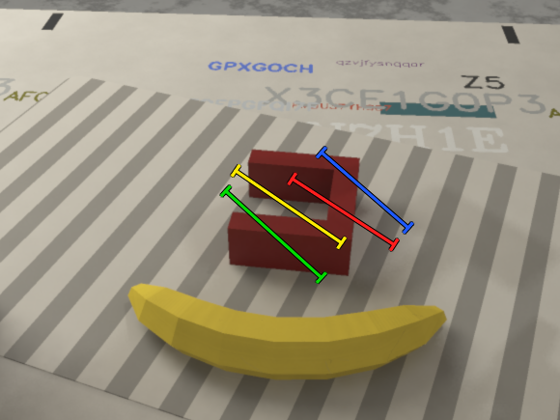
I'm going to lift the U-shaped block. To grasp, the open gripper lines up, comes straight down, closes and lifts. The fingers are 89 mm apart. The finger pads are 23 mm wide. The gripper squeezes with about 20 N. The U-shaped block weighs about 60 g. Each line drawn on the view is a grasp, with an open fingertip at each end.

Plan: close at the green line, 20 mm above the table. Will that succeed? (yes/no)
yes
